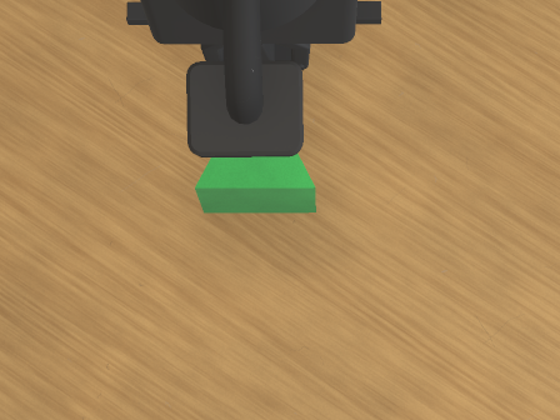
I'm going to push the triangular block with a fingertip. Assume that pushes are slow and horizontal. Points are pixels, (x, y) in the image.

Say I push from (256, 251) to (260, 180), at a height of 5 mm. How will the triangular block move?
It slides along with almost no turn.
